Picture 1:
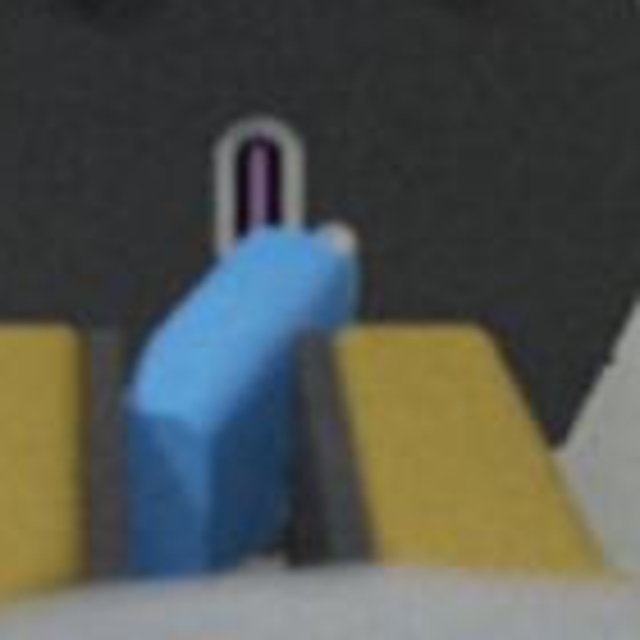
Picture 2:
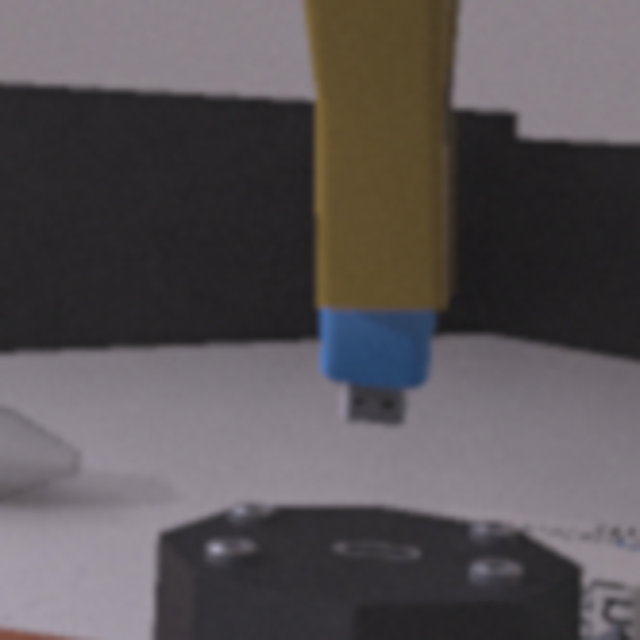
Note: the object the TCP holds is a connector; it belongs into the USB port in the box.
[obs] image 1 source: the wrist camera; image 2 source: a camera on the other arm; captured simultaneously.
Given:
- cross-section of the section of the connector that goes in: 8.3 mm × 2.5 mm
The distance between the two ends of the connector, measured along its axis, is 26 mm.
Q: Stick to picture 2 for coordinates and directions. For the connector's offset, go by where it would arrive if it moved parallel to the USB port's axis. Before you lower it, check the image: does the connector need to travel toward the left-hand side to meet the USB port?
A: No

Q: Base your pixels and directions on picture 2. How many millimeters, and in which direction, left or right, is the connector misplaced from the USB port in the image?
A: 1 mm, left

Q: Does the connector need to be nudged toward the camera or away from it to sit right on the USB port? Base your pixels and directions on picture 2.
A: Toward it

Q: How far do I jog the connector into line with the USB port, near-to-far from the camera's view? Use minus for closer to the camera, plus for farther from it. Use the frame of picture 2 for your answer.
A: -4 mm

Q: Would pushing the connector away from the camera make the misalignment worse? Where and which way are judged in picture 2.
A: Yes

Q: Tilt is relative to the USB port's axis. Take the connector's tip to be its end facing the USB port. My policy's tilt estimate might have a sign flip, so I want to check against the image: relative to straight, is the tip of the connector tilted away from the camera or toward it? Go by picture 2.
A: The tip is tilted away from the camera.
